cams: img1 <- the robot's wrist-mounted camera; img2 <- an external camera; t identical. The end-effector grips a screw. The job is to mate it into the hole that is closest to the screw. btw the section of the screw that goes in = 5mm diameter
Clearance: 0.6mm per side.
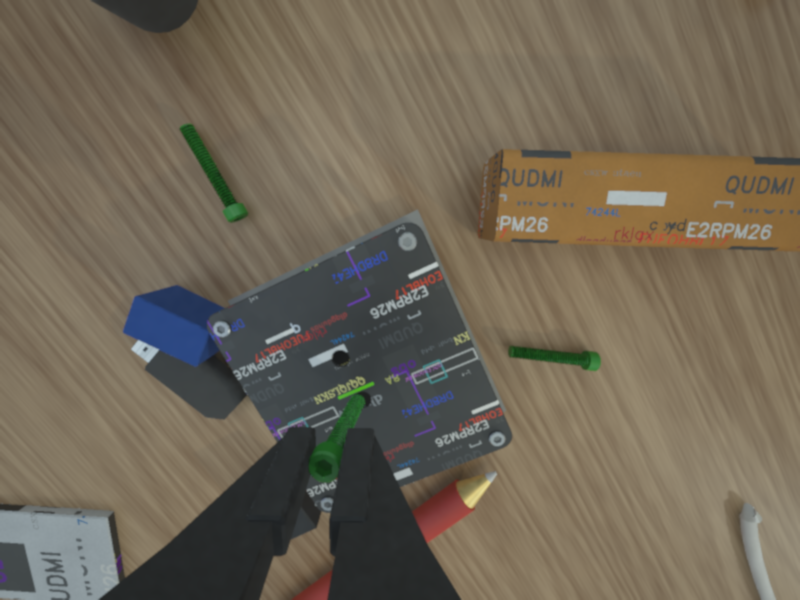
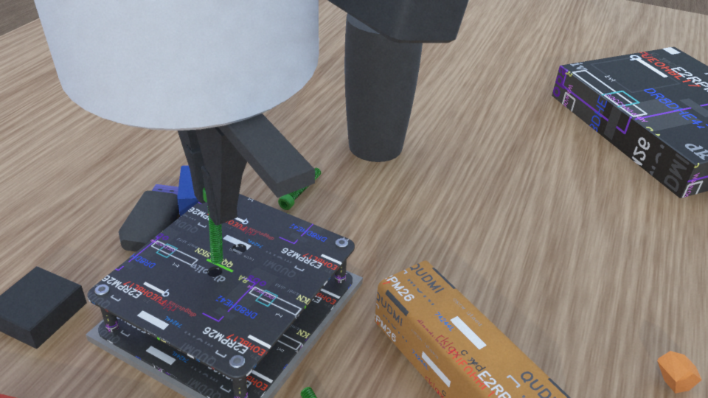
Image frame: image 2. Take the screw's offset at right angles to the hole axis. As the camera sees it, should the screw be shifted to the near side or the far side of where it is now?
the near side
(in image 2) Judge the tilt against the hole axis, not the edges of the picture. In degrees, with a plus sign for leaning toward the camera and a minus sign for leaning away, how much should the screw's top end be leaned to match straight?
+6°
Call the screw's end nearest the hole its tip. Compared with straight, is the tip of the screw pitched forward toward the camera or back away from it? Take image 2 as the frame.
The tip is pitched forward toward the camera.
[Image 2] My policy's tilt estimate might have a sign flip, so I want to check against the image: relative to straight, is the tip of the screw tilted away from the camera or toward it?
The tip is tilted toward the camera.
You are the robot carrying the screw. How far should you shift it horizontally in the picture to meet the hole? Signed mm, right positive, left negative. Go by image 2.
-1 mm
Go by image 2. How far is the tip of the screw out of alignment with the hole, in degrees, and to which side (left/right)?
3 degrees, left
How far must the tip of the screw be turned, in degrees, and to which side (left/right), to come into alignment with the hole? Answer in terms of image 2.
3 degrees, right
